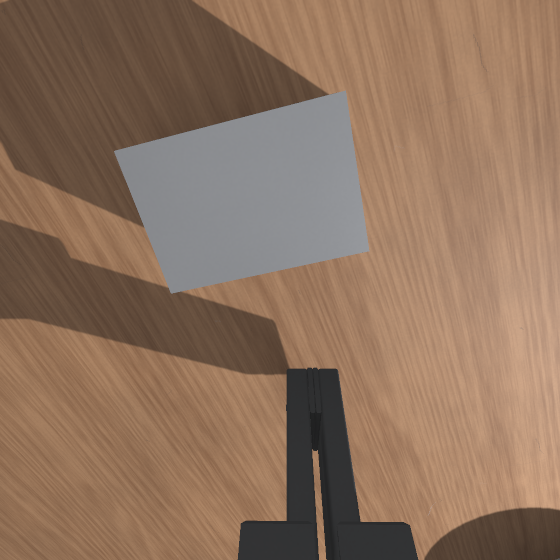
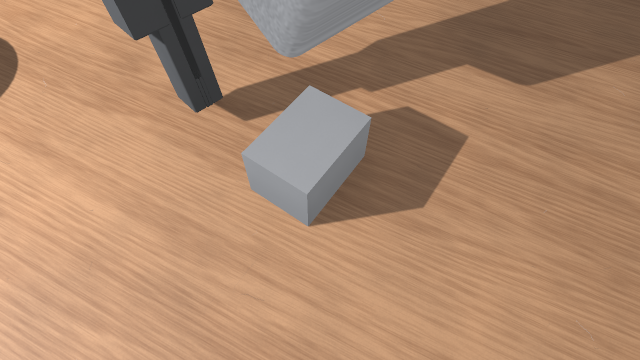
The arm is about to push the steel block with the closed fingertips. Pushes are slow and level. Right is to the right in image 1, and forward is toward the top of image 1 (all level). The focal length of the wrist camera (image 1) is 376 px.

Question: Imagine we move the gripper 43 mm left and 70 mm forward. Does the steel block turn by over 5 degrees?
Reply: Yes.

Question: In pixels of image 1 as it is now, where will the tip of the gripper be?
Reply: [164, 187]

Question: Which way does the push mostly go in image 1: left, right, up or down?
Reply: up

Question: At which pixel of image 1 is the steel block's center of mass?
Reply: [253, 190]
